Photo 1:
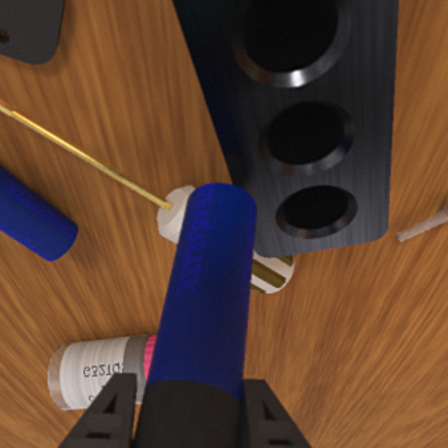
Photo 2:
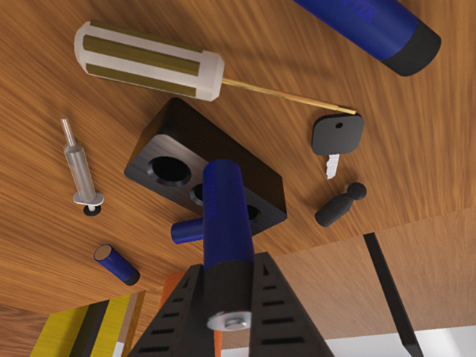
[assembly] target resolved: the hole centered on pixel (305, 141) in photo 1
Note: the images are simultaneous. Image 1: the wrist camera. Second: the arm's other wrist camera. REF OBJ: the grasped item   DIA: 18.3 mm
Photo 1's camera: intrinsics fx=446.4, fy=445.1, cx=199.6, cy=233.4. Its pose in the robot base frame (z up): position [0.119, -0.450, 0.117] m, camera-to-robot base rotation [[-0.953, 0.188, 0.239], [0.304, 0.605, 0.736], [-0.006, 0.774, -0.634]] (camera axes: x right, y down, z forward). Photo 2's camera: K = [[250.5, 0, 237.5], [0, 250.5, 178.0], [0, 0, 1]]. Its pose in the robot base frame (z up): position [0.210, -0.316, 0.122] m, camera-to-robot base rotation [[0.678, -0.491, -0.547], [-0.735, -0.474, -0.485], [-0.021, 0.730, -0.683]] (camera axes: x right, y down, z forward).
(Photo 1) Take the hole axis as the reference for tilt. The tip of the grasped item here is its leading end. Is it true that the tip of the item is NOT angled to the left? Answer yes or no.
yes
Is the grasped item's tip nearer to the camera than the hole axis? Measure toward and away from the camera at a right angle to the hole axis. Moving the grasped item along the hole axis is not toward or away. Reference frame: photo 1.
no
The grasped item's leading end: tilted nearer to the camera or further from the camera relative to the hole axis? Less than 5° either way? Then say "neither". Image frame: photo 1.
neither
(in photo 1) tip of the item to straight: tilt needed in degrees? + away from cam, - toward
-3°
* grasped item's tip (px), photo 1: [221, 207]
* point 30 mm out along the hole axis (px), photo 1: [327, 240]
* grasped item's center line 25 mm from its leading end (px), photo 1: [209, 287]
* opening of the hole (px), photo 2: [209, 196]
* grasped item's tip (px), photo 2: [221, 173]
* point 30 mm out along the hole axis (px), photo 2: [203, 244]
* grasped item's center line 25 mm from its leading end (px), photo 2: [225, 214]
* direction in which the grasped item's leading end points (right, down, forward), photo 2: [-0.11, -0.69, 0.71]
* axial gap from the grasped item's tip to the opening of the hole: 5.6 mm
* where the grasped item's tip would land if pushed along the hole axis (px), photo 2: [222, 165]
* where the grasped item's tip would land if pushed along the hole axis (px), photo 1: [221, 192]
